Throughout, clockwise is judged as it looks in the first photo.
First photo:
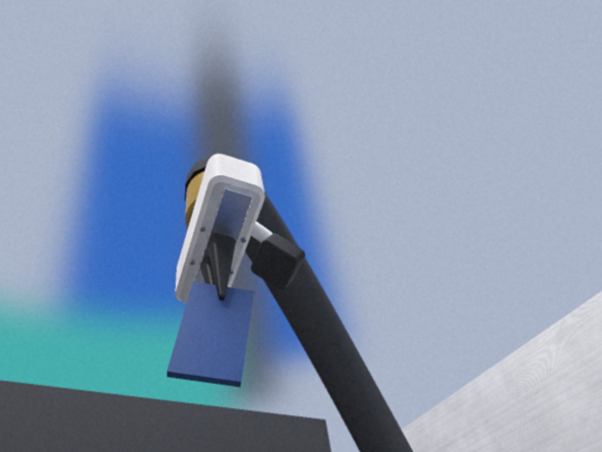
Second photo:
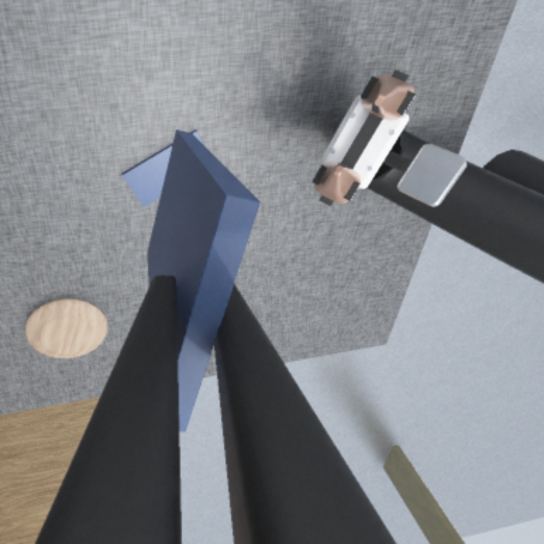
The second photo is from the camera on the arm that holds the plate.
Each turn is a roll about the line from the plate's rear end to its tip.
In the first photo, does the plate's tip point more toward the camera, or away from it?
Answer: toward

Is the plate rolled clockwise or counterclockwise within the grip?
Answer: counterclockwise

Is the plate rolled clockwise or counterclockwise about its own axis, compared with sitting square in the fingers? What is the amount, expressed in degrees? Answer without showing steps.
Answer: 11° counterclockwise
